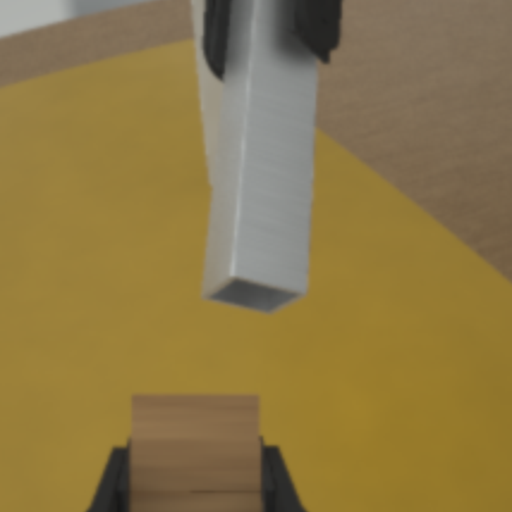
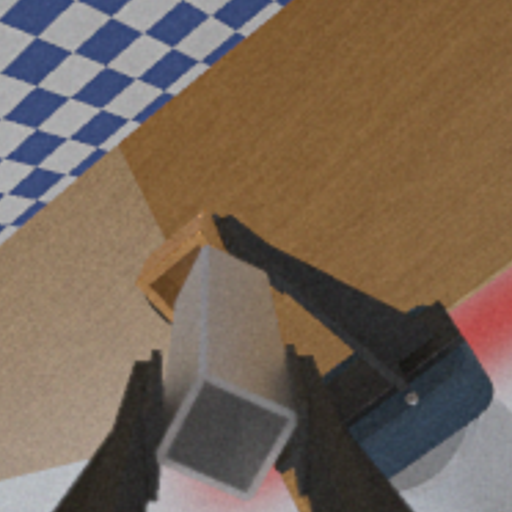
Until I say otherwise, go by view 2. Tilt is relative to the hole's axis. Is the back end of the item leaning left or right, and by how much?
Right, 3.7°
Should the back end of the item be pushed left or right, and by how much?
Left, 3.7°
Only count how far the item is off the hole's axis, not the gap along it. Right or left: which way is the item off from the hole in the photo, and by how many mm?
Right, 7.3 mm
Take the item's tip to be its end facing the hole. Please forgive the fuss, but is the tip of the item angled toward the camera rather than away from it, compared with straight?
No
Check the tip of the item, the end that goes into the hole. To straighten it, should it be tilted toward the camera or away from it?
Toward the camera
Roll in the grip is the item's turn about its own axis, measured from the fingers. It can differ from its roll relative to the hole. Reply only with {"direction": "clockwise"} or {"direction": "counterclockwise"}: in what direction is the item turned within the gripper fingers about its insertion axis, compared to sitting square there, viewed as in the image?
{"direction": "clockwise"}
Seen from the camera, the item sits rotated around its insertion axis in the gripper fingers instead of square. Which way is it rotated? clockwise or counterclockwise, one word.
clockwise
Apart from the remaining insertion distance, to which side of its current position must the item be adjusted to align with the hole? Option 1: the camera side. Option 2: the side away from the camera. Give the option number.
2
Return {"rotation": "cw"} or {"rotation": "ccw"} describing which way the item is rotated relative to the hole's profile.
{"rotation": "ccw"}
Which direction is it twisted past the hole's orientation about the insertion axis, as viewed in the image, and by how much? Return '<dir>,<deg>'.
counterclockwise,22.2
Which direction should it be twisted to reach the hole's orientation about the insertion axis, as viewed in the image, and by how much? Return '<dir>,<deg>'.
clockwise,22.2
